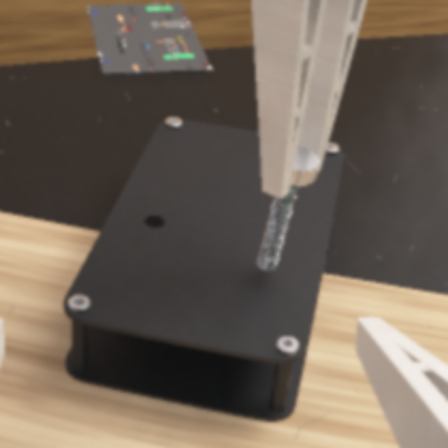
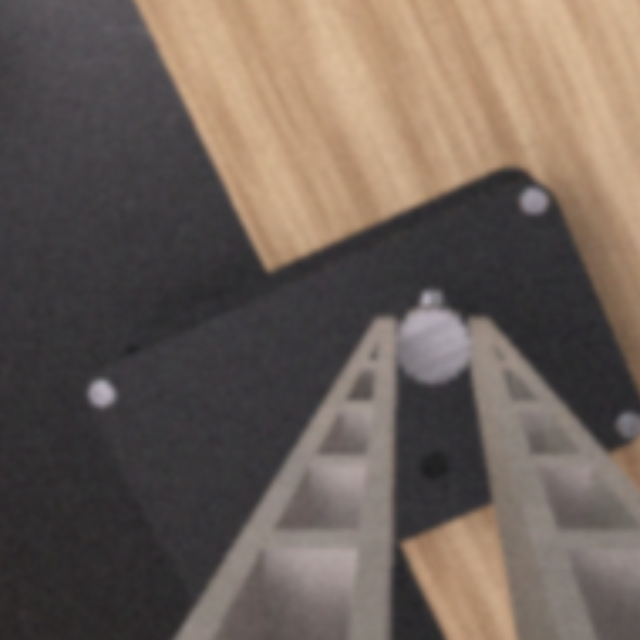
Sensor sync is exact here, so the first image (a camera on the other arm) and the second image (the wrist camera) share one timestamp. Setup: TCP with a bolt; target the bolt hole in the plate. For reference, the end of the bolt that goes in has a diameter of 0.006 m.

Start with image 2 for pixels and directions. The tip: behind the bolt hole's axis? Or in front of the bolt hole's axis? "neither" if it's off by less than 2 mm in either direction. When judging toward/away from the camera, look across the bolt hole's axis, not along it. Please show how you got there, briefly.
Image 2: tip at (433, 301), bolt hole at (434, 466)
Image 1: tip at (266, 265), bolt hole at (155, 221)
Let g be the gap along the axis, d the offset away from image 2's camera, and s the offset to the right in image 2
s ≈ 6.0 mm
In image 2 it looks -36.1 mm out along the axis: 0.47 g + 0.88 d - 0.03 s = -36.1
In image 1 it looks -12.0 mm out along the axis: 0.81 g + 0.28 d - 0.51 s = -12.0
Solving: g = 3.8 mm, d = -42.8 mm
Final answer: in front

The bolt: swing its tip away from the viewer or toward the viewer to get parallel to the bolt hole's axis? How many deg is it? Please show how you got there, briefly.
If it were straight, the bolt would be seen about 18° from end-on
It's seen about 12° from end-on
Its rear end leans 18 - 12 = 6° toward the viewer, so its tip points away from the viewer
Final answer: 6° toward

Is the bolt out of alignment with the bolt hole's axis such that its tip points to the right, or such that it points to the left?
right
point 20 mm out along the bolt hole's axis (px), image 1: (157, 170)
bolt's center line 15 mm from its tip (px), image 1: (277, 226)
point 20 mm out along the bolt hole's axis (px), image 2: (440, 510)
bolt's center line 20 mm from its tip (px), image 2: (433, 321)
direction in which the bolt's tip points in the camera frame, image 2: [0.04, -0.05, 1.00]
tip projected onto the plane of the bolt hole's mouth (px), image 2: (432, 297)
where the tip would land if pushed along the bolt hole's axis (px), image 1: (265, 274)

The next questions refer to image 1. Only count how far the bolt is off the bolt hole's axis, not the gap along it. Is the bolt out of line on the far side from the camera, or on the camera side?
On the camera side, 23.3 mm.
